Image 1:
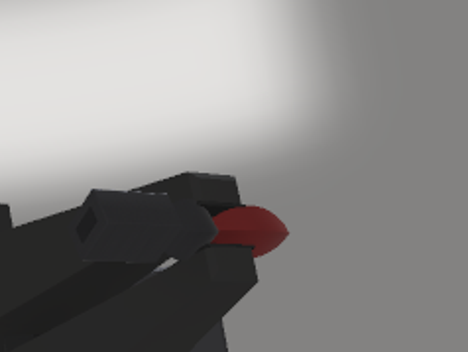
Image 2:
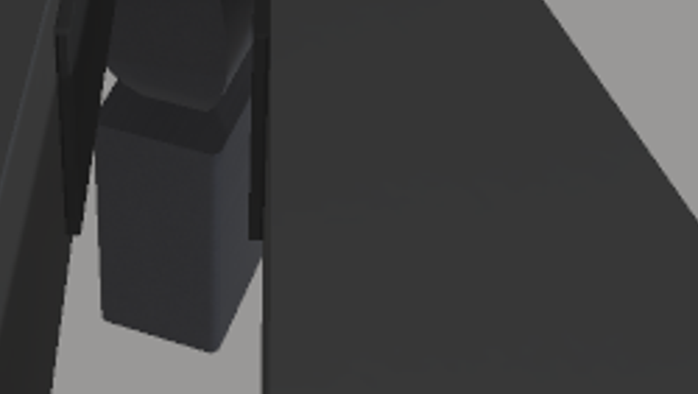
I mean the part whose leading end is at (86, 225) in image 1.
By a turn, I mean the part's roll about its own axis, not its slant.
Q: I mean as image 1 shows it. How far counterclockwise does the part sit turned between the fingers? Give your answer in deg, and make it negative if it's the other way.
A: 19

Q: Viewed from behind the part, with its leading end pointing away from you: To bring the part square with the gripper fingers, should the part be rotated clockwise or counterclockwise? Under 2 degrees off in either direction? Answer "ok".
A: counterclockwise

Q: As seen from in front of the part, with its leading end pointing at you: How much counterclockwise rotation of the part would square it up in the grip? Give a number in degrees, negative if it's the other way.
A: -19
